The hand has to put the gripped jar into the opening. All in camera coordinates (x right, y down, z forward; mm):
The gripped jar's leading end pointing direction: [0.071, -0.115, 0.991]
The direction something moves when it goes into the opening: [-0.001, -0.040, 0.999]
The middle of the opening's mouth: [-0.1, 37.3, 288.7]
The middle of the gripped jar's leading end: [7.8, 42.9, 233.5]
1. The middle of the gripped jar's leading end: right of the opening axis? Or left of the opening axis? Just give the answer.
Right

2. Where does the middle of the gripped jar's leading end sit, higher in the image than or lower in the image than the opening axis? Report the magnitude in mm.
Lower, 3.4 mm

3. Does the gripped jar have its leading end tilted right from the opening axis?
Yes

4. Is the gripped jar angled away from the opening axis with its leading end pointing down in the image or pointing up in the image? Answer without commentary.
Up
